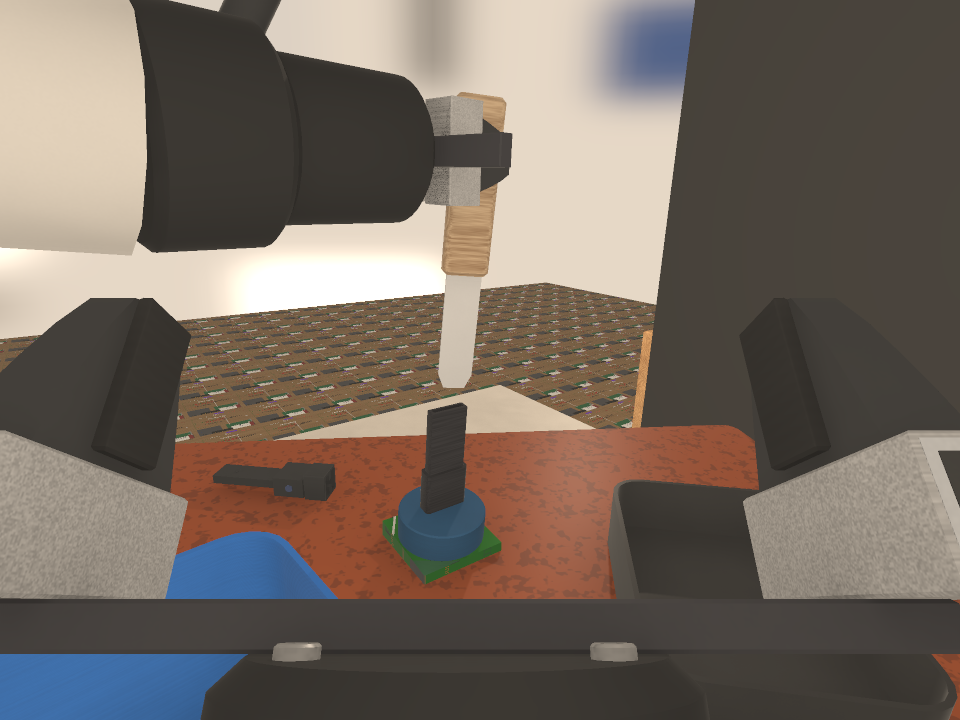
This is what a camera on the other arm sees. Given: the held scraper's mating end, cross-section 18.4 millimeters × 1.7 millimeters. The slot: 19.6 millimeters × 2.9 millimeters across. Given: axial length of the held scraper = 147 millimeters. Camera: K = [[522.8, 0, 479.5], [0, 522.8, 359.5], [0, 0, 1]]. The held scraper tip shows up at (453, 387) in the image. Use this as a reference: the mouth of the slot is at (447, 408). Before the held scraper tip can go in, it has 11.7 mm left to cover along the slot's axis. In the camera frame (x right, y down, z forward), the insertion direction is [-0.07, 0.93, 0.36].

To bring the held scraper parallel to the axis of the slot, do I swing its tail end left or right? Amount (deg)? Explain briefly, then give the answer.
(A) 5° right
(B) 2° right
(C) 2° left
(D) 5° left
Leading end at (453, 387)
50 mm back along its center line: (461, 300)
If it were straight, that would be at (458, 300)
The difference has a component of 3.0 px right
At about 1.92 px/mm, that's 3.0 / 1.92 = 1.6 mm
Its tail end leans asin(1.6 / 50) = 2° that way, so its leading end points left
Final answer: C
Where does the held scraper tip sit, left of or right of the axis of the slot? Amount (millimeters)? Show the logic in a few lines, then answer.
Leading end at (453, 387), slot at (447, 408)
Gap along the axis ≈ 11.7 mm
Pushed straight in, it lands at (452, 406)
Its miss has a component of 4.5 px right
Scale that way ≈ 1.78 px/mm
Offset = 4.5 / 1.78 = 2.5 mm
Final answer: right, 2.5 mm
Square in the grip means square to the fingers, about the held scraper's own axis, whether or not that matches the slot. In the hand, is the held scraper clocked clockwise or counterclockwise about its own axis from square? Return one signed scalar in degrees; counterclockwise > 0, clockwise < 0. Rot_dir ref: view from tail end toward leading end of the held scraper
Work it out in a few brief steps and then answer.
Across its leading end, its midline runs from (443, 387) to (463, 387)
Square in the fingers, that would run from (445, 389) to (461, 385)
So it's rolled about 31° clockwise
Final answer: -31
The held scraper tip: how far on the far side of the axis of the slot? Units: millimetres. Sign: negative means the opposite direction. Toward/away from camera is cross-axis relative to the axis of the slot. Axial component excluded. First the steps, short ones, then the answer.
Leading end at (453, 387), slot at (447, 408)
Gap along the axis ≈ 11.7 mm
Pushed straight in, it lands at (452, 406)
Its miss has a component of 1.8 px farther from the camera
Scale that way ≈ 0.8 px/mm
Offset = 1.8 / 0.8 = 2.2 mm
Final answer: 2.2
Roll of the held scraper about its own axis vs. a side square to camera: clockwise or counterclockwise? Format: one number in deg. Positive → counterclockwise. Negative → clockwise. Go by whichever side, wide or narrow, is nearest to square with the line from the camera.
11
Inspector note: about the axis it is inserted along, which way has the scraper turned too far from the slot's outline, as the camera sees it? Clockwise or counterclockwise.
clockwise
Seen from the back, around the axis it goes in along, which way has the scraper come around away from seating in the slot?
Clockwise
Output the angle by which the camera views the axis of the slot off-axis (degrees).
63°
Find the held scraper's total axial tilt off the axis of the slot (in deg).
2°
